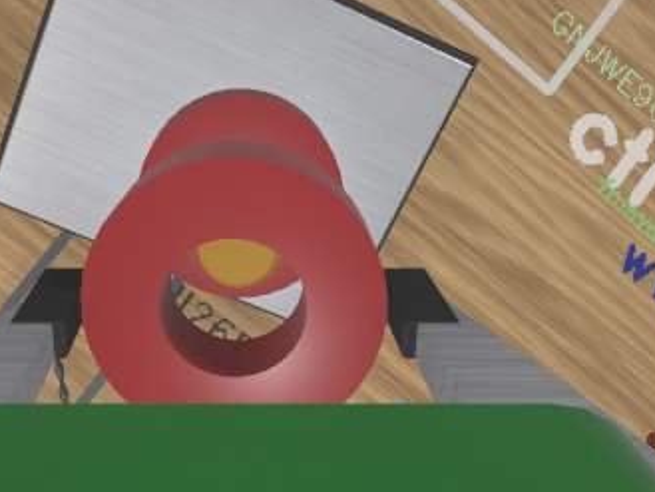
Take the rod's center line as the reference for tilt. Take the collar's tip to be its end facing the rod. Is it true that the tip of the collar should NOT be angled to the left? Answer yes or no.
no
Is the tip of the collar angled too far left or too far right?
Too far right
